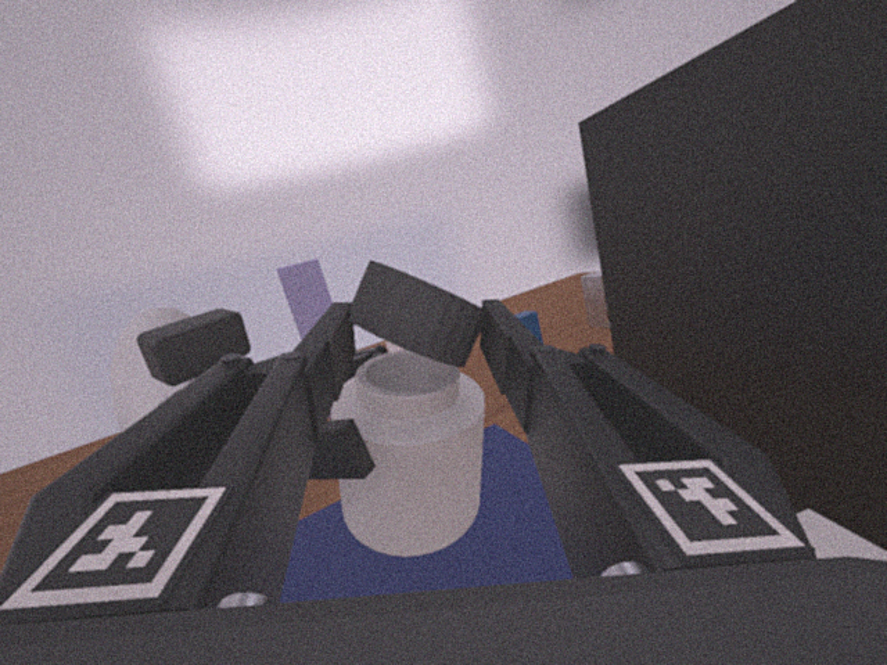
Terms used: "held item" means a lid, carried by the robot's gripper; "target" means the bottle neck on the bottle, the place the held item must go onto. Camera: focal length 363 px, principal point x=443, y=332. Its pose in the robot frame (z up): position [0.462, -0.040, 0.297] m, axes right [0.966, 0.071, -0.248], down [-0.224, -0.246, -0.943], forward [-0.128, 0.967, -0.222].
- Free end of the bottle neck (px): x=408, y=370
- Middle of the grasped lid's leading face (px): x=406, y=341
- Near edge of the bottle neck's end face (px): x=409, y=396
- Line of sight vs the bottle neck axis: 63 degrees
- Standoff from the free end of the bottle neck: 1.76 cm
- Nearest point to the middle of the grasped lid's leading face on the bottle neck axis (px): x=407, y=335
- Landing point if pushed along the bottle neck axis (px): x=407, y=377

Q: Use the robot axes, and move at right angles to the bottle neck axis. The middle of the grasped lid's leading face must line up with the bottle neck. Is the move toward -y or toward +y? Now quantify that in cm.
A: +y, 0.66 cm

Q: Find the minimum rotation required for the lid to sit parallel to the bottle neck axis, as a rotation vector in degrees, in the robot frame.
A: [17, -22, -7]

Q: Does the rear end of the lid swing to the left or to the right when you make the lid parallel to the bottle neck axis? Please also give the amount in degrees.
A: Left, 25 degrees

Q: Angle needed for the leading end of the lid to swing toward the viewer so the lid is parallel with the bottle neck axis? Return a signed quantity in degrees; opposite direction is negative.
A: -16

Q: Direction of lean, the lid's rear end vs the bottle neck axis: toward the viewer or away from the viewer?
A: Away

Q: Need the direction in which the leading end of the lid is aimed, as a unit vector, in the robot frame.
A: [-0.60, -0.21, -0.77]

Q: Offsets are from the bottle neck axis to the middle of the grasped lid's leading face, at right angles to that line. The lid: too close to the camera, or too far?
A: Too close

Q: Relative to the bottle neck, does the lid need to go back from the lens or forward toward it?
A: Back from the lens, 6.6 mm.

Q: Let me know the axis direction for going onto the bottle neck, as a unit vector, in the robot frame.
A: [-0.26, 0.12, -0.96]
